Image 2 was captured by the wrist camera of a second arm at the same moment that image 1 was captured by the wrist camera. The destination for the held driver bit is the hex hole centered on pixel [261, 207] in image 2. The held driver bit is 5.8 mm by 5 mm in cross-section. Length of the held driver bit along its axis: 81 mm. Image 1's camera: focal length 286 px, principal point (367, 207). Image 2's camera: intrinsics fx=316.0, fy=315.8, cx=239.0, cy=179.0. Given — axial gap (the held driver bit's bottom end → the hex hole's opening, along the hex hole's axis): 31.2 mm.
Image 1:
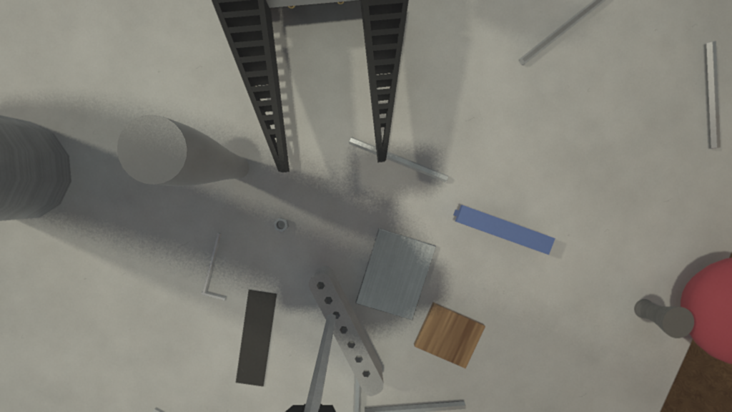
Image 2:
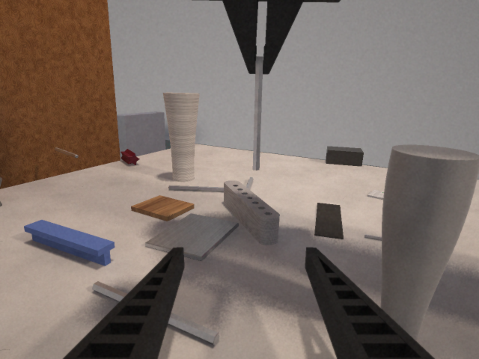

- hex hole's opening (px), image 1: (328, 300)
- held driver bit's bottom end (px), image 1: (331, 317)
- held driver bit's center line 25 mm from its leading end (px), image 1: (326, 340)
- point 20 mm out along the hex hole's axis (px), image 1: (324, 311)
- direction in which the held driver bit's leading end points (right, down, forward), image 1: [-0.03, -0.09, 1.00]
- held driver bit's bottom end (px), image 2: (256, 169)
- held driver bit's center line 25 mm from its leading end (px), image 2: (257, 136)
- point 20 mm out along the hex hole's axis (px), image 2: (262, 183)
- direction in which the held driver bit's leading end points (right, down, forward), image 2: [-0.02, 0.97, 0.24]
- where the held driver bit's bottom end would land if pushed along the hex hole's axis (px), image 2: (254, 208)
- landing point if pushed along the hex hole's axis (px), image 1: (336, 298)
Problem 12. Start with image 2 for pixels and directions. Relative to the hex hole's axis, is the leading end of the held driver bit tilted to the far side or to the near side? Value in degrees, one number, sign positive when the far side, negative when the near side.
-3
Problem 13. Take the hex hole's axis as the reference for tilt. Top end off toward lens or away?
away
